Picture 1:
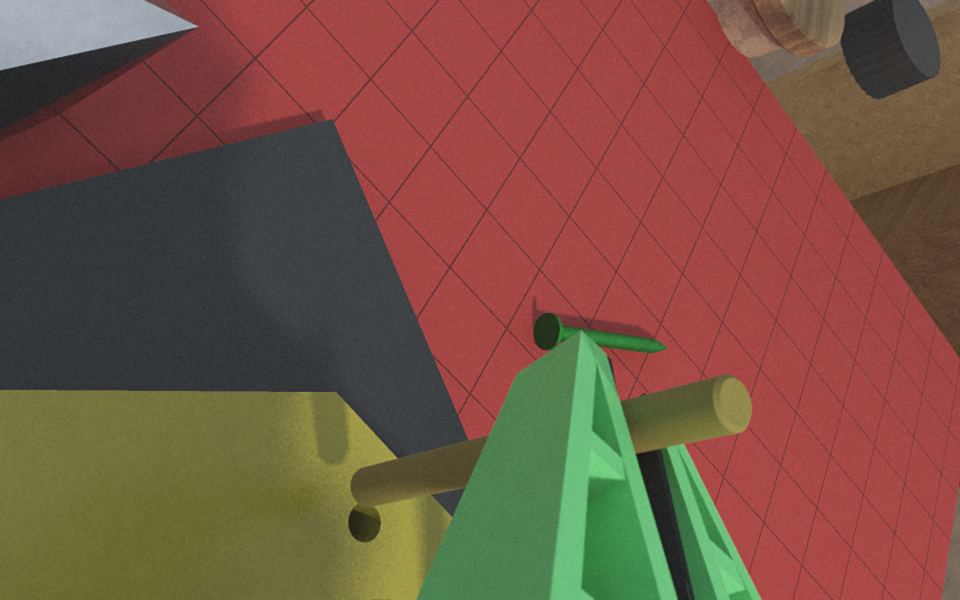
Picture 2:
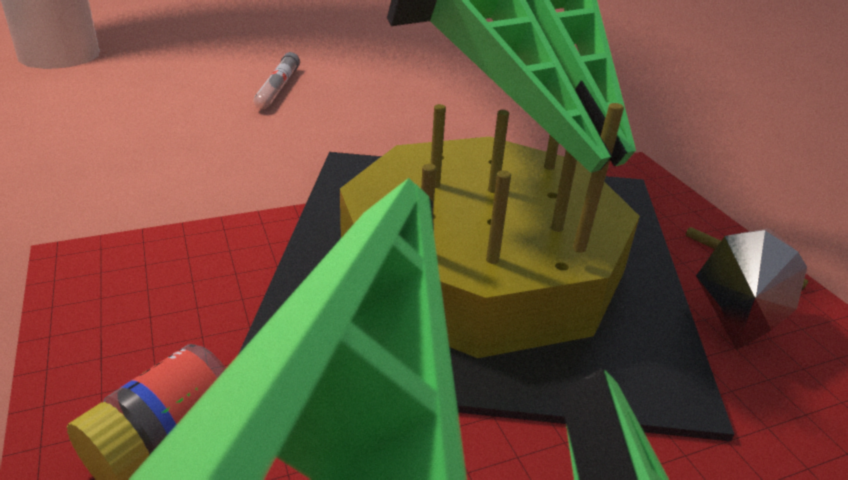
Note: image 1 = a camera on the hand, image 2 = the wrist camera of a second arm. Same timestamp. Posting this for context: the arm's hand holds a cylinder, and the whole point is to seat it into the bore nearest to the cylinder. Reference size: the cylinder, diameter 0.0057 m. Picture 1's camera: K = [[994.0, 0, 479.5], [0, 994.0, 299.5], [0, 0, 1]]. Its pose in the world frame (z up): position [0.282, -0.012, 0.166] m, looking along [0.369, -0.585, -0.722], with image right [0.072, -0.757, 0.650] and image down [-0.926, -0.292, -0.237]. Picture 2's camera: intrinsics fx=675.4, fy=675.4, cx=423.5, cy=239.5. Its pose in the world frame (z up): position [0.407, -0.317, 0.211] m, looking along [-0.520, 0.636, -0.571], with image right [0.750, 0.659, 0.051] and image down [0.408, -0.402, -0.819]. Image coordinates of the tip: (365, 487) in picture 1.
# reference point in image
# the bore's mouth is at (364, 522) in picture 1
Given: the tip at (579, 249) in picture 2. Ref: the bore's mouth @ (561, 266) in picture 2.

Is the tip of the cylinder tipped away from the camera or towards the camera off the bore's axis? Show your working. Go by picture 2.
Tip at (579, 249)
50 mm back along its center line: (606, 143)
If it were straight, that would be at (602, 143)
The difference has a component of 1.6 px away from the camera
At about 1.11 px/mm, that's 1.6 / 1.11 = 1.4 mm
Its tail end leans asin(1.4 / 50) = 2° that way, so its tip points towards the camera
Answer: Towards
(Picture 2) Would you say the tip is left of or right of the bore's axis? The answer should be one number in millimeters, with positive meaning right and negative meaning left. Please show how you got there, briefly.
Tip at (579, 249), bore at (561, 266)
Gap along the axis ≈ 7.9 mm
Pushed straight in, it lands at (575, 264)
Its miss has a component of 13.1 px right
Scale that way ≈ 2.37 px/mm
Offset = 13.1 / 2.37 = 5.5 mm
Answer: 5.5
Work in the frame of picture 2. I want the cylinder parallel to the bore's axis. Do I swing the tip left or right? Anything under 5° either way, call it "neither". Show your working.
Tip at (579, 249)
50 mm back along its center line: (606, 143)
If it were straight, that would be at (602, 143)
The difference has a component of 3.9 px right
At about 2.67 px/mm, that's 3.9 / 2.67 = 1.5 mm
Its tail end leans asin(1.5 / 50) = 2° that way, so its tip points left
Answer: neither
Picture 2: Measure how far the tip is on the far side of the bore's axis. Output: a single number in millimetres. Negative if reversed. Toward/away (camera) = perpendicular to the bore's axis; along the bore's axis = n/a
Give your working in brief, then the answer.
Picture 2: tip at (579, 249), bore at (561, 266)
Picture 1: tip at (365, 487), bore at (364, 522)
Let g be the gap along the axis, d the offset away from picture 2's camera, and s the offset to the right in picture 2
s ≈ 5.5 mm
In picture 2 it looks 8.6 mm out along the axis: 0.81 g + 0.58 d - 0.01 s = 8.6
In picture 1 it looks 0.7 mm out along the axis: 0.57 g - 0.81 d - 0.13 s = 0.7
Solving: g = 7.9 mm, d = 3.8 mm
Answer: 3.8
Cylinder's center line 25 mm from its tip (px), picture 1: (472, 462)
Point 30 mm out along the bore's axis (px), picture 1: (495, 504)
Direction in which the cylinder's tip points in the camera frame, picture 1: [-0.62, 0.26, 0.74]
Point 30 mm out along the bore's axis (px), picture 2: (574, 207)
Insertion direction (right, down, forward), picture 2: [-0.05, 0.82, 0.57]
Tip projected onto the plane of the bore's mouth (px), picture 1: (335, 492)
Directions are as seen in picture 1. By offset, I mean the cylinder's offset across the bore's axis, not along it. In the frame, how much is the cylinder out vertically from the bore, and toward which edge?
5.0 mm, toward the top edge
